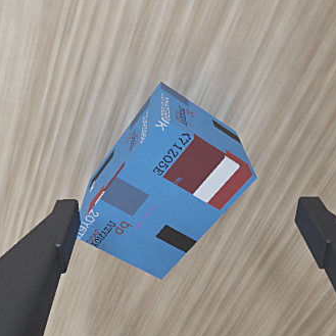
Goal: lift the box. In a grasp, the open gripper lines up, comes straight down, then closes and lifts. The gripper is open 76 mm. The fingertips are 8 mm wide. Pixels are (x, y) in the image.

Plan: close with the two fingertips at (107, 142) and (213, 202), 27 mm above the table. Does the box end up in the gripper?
Yes
